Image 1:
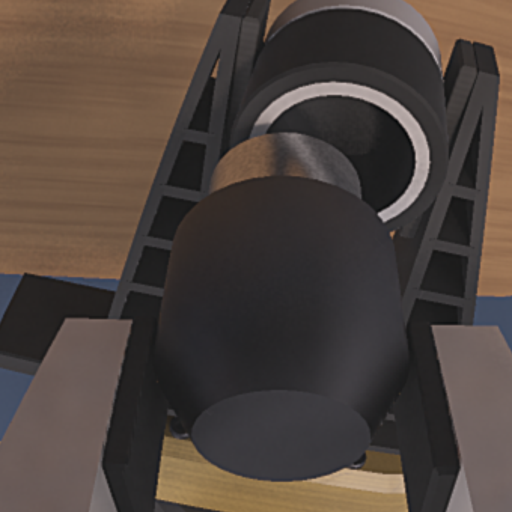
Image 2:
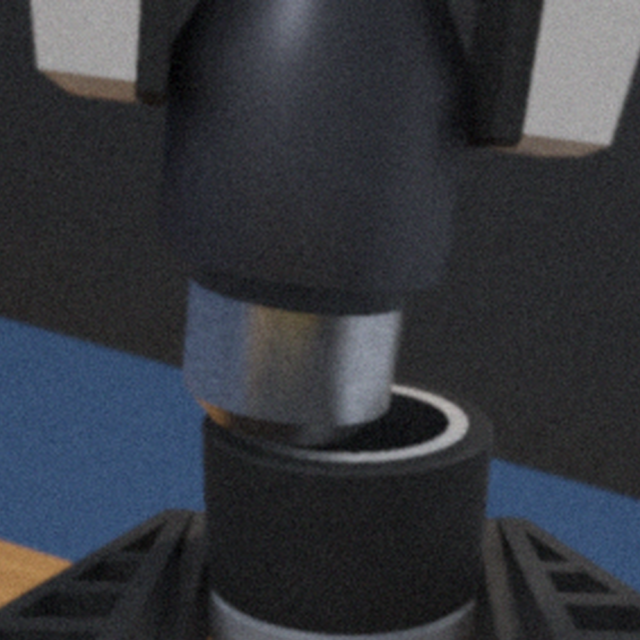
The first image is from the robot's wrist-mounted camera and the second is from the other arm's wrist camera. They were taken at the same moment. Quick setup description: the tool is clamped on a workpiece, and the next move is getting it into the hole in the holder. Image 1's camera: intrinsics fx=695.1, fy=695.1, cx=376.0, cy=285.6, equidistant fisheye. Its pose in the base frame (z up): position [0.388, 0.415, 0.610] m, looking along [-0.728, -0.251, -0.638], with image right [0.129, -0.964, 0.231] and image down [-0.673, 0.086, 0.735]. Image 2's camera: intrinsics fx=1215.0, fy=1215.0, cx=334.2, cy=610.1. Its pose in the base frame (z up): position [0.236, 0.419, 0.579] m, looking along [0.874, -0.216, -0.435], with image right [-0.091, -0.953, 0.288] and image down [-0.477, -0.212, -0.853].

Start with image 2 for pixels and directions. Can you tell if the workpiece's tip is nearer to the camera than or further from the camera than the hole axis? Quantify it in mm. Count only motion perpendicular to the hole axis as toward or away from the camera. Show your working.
Image 2: tip at (283, 419), hole at (347, 418)
Image 1: tip at (285, 181), hole at (337, 161)
Let g be the gap along the axis, d the offset away from image 2's camera, and s the offset to the right in image 2
s ≈ -5.7 mm
In image 2 it looks -0.2 mm out along the axis: 0.95 g + 0.32 d + 0.01 s = -0.2
In image 1 it looks 3.2 mm out along the axis: 0.59 g - 0.8 d + 0.06 s = 3.2
Solving: g = 1.1 mm, d = -3.6 mm
Final answer: nearer, 3.6 mm
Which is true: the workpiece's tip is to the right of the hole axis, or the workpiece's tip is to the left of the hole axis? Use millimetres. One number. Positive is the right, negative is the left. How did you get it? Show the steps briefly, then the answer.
Tip at (283, 419), hole at (347, 418)
Gap along the axis ≈ 1.0 mm
Pushed straight in, it lands at (283, 431)
Its miss has a component of 64.3 px to the left
Scale that way ≈ 11.37 px/mm
Offset = 64.3 / 11.37 = 5.7 mm
Final answer: -5.7
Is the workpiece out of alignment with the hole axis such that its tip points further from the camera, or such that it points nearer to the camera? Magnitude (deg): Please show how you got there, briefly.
If it were straight, the workpiece would be seen about 71° from end-on
It's seen about 72° from end-on
Its tail end leans 72 - 71 = 1° further from the camera, so its tip points nearer to the camera
Final answer: nearer, 1°
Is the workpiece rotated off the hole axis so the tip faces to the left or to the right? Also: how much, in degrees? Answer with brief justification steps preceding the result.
Tip at (283, 419)
30 mm back along its center line: (328, 38)
If it were straight, that would be at (282, 35)
The difference has a component of 45.5 px to the right
At about 13.35 px/mm, that's 45.5 / 13.35 = 3.4 mm
Its tail end leans asin(3.4 / 30) = 7° that way, so its tip points to the left
Final answer: left, 7°
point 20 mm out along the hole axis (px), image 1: (321, 284)
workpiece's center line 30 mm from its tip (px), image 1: (281, 391)
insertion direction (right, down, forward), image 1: [0.04, -0.72, 0.69]
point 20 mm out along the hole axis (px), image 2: (353, 183)
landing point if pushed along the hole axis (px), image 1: (286, 176)
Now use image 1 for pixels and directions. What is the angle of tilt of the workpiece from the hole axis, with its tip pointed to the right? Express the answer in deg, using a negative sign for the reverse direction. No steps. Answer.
-7
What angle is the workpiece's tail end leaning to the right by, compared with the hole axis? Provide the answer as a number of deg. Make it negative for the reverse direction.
7
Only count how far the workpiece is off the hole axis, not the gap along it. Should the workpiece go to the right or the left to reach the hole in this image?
The right
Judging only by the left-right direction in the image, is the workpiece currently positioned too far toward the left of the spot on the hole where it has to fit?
Yes
